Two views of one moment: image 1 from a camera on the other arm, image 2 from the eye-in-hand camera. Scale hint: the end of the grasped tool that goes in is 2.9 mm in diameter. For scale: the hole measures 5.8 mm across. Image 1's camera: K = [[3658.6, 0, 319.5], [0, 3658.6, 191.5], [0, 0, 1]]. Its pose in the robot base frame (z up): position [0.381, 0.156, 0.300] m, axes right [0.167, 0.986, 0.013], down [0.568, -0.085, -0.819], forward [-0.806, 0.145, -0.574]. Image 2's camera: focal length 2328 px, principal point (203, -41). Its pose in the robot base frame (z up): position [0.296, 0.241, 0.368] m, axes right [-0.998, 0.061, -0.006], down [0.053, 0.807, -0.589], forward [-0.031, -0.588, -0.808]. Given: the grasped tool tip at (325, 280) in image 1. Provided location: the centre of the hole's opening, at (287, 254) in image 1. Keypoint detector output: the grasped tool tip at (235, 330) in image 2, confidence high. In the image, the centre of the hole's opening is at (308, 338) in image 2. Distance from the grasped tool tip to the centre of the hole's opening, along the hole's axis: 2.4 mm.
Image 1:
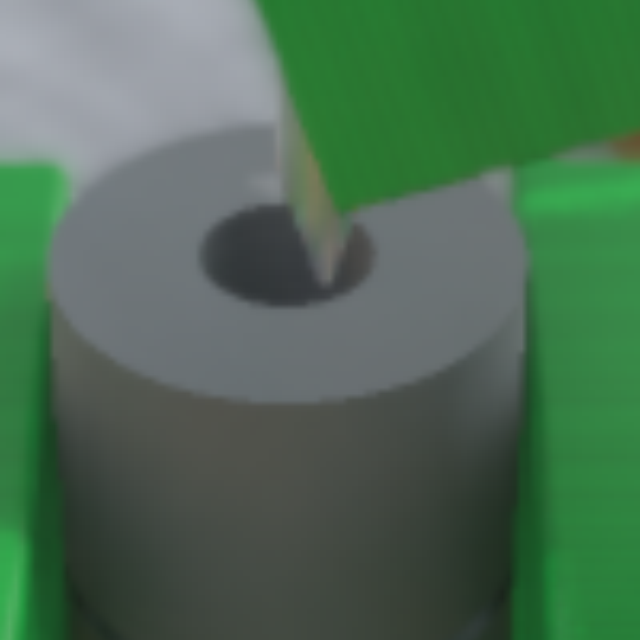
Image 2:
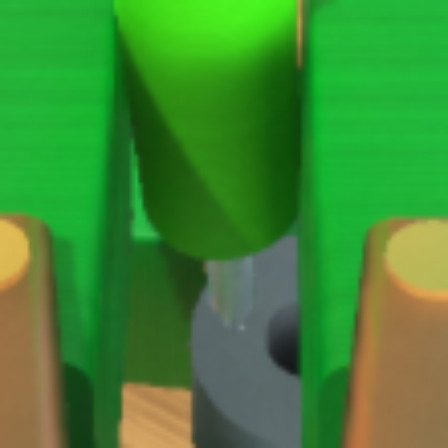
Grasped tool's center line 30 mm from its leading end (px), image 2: (211, 65)
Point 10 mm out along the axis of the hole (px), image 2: (313, 263)
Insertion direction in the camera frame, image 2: [0.01, 0.60, 0.80]
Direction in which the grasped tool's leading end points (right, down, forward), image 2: [0.05, 0.61, 0.79]
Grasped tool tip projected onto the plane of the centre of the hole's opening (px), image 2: (235, 348)
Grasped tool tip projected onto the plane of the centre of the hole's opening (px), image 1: (325, 342)
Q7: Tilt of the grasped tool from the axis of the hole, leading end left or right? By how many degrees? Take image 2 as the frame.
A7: Right, 3°
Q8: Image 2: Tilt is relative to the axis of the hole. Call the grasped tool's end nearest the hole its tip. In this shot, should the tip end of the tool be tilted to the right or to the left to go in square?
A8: It should be tilted to the left.
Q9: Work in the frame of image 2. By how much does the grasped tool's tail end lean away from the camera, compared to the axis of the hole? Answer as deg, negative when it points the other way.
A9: 1
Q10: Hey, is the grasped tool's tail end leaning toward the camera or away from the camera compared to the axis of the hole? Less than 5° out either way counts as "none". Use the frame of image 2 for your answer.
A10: none
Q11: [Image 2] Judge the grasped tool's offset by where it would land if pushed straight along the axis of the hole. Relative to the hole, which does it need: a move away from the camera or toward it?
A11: away
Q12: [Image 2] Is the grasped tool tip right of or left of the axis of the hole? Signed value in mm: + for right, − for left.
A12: -4.8
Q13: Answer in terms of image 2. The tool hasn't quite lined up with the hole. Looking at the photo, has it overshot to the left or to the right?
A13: It has overshot to the left.
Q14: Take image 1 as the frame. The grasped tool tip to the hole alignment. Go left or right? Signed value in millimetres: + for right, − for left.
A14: -1.2
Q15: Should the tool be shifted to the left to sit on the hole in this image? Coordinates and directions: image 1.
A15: Yes
